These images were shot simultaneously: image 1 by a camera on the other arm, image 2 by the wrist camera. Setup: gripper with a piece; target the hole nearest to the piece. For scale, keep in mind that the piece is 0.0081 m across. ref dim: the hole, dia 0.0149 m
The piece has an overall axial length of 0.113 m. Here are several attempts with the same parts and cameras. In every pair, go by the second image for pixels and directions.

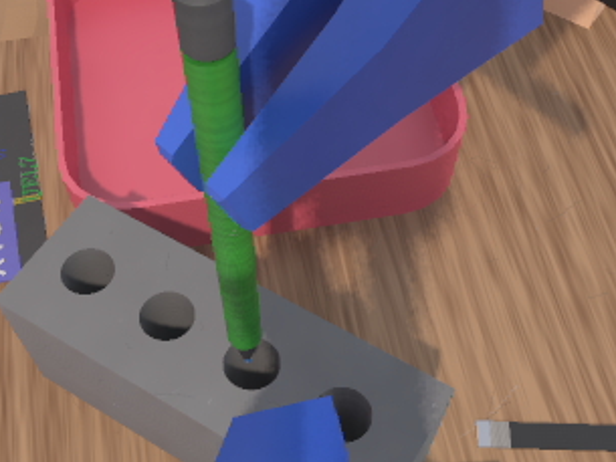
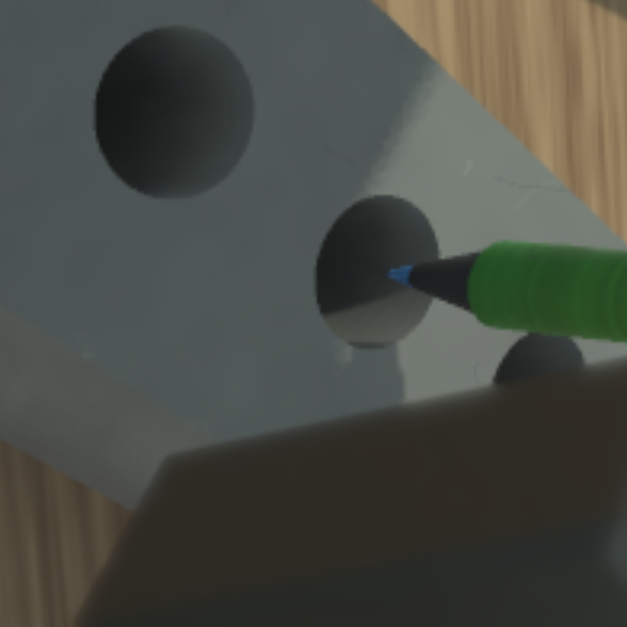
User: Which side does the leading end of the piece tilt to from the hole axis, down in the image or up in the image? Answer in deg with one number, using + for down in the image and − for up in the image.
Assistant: -0.3

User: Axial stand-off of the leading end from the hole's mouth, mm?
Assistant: 1 mm

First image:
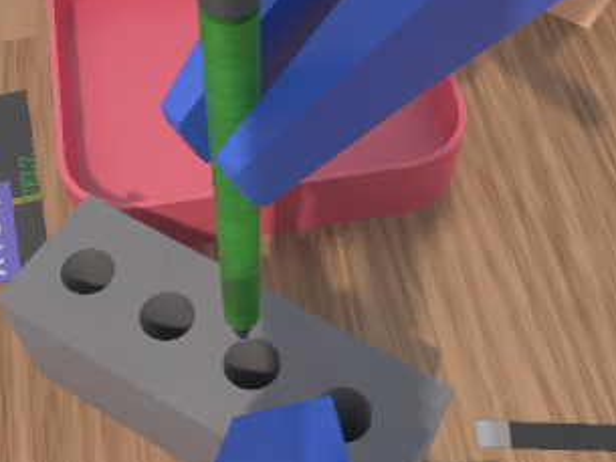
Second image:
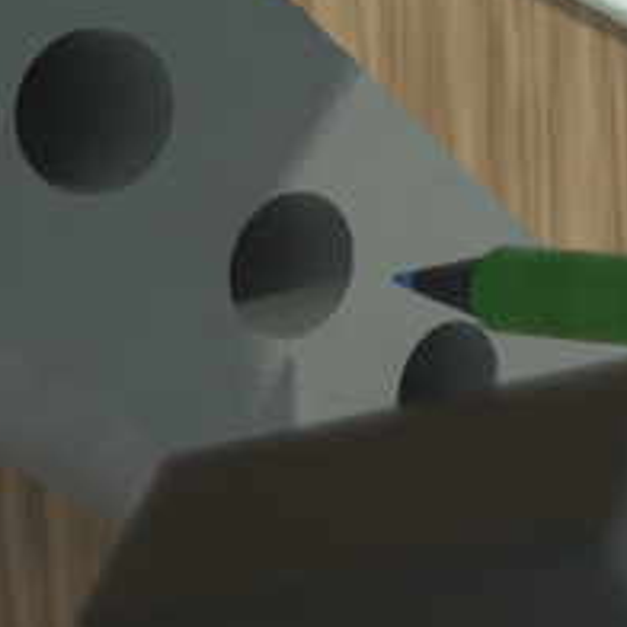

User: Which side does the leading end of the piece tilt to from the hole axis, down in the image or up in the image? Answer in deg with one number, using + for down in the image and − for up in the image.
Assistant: 2.0

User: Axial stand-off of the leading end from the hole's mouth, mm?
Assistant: 12 mm
